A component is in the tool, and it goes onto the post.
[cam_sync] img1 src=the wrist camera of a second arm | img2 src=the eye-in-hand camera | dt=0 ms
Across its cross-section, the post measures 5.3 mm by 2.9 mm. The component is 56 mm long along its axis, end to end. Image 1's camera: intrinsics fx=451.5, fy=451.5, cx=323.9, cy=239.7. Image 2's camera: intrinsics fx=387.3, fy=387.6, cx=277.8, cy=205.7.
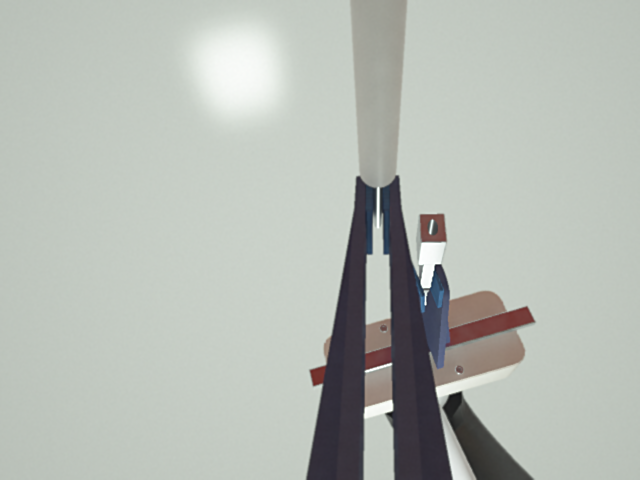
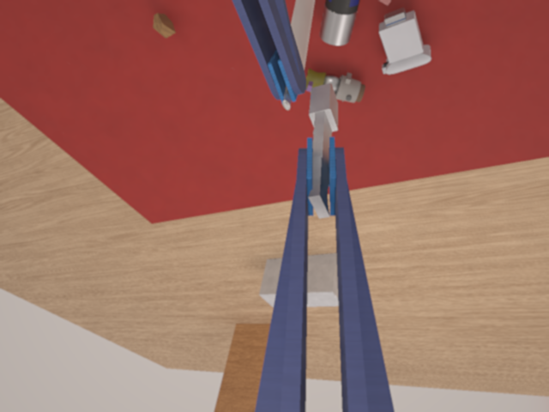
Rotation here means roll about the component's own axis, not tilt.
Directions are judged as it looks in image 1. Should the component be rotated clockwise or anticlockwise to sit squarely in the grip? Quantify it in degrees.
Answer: Anticlockwise, 16 degrees

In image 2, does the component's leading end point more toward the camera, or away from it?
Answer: Away

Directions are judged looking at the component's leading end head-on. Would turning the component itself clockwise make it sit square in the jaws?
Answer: No

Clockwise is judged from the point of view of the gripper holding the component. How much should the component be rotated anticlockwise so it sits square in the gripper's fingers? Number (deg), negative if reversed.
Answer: -16
